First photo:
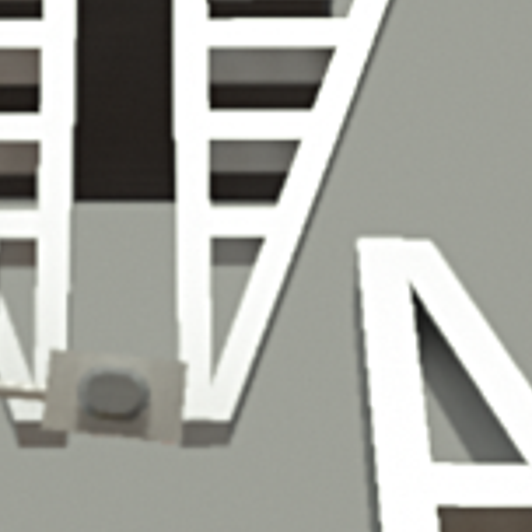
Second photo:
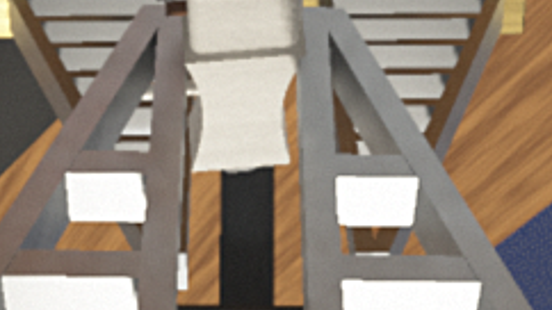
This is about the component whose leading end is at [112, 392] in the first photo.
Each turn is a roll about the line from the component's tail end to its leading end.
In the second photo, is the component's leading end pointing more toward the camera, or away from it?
away
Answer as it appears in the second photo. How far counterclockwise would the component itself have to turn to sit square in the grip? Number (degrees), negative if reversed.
-6
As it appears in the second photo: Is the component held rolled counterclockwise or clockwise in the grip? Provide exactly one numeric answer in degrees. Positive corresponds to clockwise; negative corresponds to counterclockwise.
-6
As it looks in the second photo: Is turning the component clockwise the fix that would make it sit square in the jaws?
yes
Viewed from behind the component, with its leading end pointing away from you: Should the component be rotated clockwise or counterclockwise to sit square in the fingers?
clockwise
